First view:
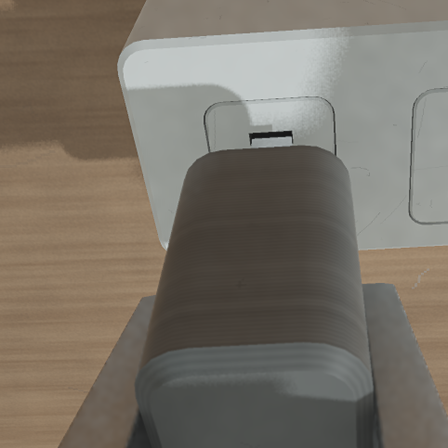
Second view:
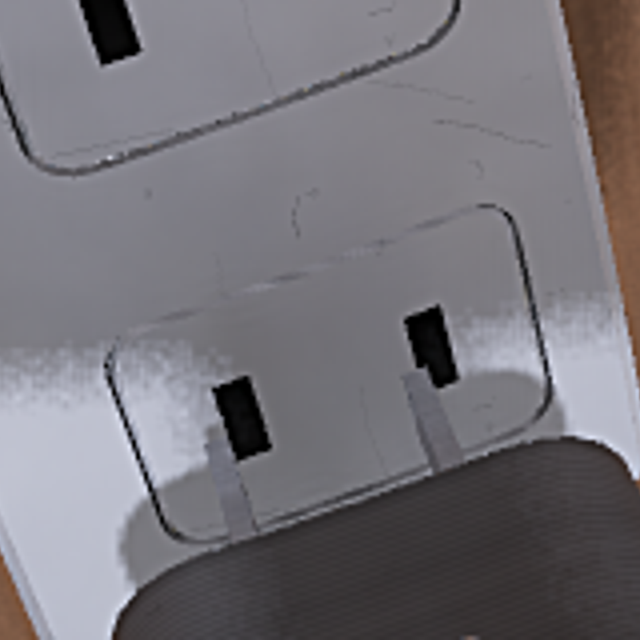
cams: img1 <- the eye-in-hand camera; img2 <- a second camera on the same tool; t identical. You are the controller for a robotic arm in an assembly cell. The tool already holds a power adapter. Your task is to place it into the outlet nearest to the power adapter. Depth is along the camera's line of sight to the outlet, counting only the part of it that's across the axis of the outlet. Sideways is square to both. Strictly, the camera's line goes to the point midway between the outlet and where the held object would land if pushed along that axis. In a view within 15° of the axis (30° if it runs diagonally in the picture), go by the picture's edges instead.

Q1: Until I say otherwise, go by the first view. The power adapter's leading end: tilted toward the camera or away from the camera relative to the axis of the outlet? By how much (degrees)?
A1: away, 0.8°
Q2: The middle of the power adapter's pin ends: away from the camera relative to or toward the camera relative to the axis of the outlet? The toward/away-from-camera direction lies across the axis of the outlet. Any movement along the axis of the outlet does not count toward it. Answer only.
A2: toward
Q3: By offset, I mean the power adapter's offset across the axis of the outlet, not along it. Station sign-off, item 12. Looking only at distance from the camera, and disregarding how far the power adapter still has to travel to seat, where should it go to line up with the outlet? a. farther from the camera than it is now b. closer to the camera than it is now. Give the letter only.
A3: a
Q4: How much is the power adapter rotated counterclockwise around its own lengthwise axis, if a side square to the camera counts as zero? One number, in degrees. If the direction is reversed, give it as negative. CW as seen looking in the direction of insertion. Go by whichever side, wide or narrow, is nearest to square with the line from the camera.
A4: 7.6
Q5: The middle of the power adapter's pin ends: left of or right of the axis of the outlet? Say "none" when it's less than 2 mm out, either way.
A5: none
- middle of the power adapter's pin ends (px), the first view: [275, 175]
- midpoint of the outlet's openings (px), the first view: [274, 170]
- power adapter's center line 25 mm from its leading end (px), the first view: [271, 268]
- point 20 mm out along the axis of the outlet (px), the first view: [271, 240]
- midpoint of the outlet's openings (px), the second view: [337, 385]
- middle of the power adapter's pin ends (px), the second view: [323, 435]
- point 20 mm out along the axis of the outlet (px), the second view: [421, 596]
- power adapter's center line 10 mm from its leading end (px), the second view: [361, 542]
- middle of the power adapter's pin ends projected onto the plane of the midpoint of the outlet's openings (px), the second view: [306, 390]
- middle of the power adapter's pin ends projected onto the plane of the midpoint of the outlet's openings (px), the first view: [276, 160]
